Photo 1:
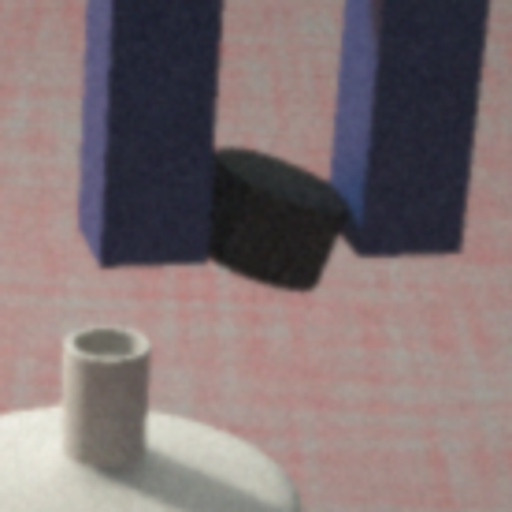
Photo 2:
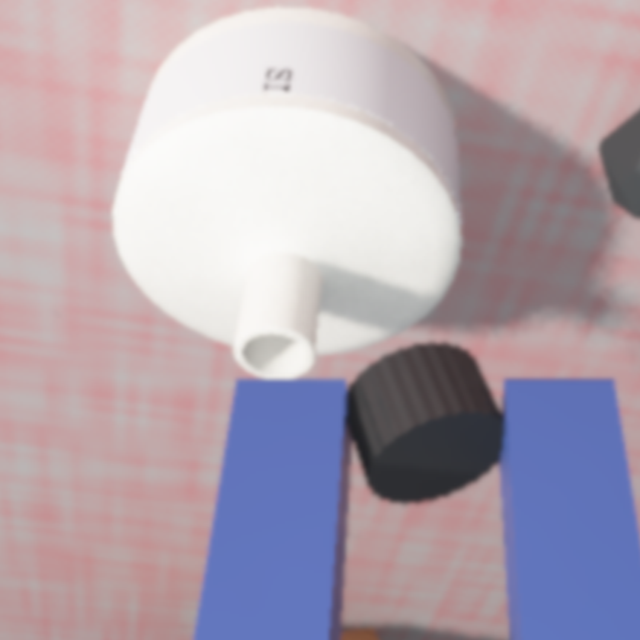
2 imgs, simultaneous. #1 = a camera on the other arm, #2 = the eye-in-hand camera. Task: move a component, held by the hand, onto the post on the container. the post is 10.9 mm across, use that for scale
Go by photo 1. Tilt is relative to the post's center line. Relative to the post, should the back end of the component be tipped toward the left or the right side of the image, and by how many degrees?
Toward the left side, 18 degrees
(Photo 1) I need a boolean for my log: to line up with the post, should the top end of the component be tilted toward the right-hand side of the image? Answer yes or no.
no
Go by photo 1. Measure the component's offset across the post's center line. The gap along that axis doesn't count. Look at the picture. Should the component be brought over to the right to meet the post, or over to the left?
left
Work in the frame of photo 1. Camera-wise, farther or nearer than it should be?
Farther
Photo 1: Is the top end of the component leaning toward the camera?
No
